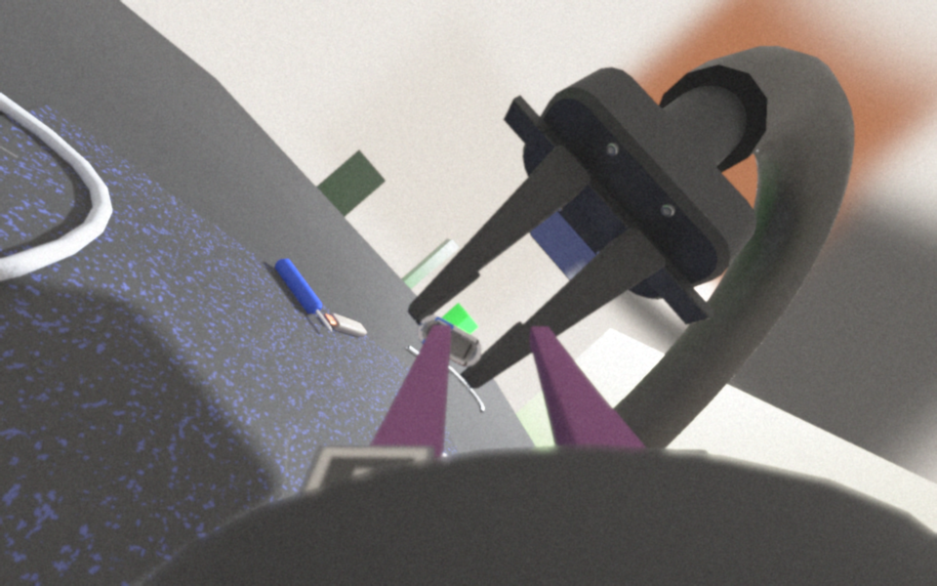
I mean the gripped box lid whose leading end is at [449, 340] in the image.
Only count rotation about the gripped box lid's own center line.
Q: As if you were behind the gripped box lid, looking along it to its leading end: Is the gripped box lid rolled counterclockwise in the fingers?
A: no
